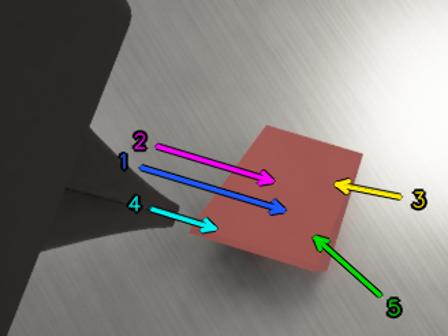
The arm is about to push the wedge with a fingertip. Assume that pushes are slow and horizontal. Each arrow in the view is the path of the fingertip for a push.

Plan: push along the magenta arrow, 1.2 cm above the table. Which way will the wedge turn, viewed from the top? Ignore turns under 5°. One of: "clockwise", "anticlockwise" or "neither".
clockwise
